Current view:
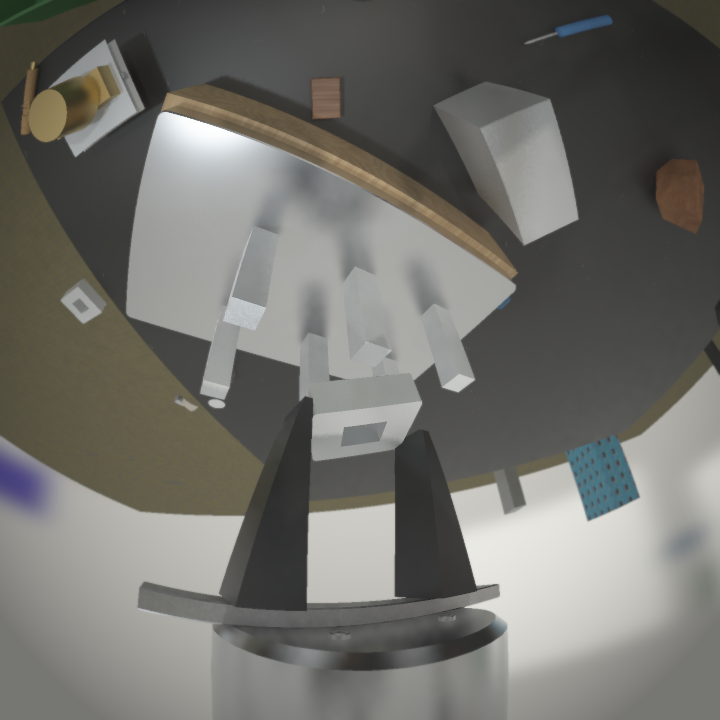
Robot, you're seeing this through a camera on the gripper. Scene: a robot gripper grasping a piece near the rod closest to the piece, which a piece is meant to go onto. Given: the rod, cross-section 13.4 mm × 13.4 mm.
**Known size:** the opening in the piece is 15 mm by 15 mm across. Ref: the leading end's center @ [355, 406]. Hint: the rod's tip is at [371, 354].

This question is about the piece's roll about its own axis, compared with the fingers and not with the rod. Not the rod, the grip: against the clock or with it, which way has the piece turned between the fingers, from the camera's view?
against
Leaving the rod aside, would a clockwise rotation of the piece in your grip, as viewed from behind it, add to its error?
No
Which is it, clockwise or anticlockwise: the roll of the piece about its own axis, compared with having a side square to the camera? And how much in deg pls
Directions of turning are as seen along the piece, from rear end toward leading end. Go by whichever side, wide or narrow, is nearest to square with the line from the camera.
Clockwise, 14°
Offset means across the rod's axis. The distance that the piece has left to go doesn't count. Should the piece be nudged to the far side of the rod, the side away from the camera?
Yes
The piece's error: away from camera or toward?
Toward the camera.
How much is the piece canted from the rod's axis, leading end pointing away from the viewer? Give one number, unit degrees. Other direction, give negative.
1
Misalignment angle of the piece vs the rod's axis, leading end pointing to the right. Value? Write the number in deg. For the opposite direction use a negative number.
-7
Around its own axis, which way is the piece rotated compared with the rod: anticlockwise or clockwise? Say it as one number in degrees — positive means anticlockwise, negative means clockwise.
24
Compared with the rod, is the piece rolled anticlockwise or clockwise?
Anticlockwise
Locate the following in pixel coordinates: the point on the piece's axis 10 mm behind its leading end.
[361, 429]
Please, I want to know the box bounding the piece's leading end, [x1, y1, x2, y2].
[307, 371, 412, 434]
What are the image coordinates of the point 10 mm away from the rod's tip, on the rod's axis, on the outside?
[373, 373]
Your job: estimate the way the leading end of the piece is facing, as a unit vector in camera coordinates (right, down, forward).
[-0.22, -0.75, 0.62]
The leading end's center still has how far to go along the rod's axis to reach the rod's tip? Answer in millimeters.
28.2 mm
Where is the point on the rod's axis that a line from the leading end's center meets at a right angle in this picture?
[379, 411]
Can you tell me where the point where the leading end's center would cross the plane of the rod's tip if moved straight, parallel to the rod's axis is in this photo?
[349, 348]
